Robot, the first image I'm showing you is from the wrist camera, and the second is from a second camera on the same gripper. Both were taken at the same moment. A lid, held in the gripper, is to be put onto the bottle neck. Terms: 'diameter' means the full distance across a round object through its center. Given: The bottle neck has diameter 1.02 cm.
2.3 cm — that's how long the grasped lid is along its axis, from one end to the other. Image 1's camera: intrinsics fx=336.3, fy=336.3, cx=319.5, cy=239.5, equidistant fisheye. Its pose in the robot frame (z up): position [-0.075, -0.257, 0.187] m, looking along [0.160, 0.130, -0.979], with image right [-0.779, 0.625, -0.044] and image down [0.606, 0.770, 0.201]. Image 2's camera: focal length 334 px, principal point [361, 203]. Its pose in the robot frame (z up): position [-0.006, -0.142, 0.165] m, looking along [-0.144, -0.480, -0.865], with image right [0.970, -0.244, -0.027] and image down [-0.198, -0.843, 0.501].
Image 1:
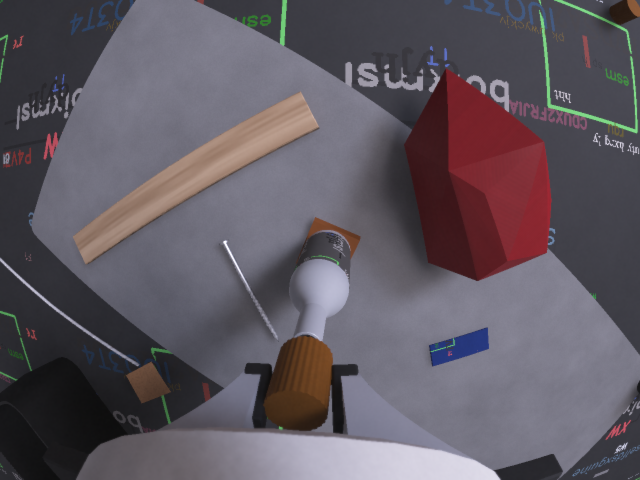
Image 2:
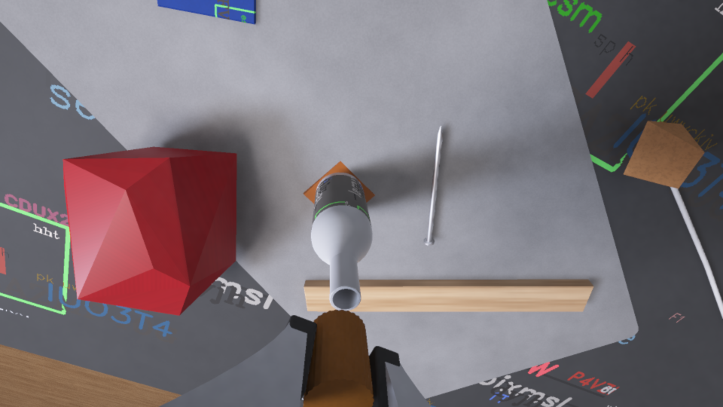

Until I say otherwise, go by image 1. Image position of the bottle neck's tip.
[306, 344]
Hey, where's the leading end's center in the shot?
[306, 357]
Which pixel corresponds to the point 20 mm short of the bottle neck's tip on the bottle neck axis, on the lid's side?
[297, 384]
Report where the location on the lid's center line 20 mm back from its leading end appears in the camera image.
[296, 405]
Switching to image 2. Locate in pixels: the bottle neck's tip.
[345, 299]
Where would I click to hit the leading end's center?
[337, 331]
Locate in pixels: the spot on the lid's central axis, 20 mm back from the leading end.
[338, 393]
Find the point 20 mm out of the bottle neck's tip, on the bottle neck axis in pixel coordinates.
[348, 349]
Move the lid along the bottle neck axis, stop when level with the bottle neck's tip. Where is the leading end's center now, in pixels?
[337, 305]
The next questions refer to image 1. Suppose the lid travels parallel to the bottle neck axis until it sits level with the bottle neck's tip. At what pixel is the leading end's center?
[310, 336]
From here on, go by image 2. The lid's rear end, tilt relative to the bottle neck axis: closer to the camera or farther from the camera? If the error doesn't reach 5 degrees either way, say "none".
none
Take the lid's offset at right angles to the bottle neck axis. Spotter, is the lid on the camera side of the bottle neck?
No
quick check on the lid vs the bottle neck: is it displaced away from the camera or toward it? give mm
away from the camera, 2.4 mm
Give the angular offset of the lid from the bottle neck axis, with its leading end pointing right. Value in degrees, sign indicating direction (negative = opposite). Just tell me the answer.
0
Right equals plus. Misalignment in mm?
-2.7 mm
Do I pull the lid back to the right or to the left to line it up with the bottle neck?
right
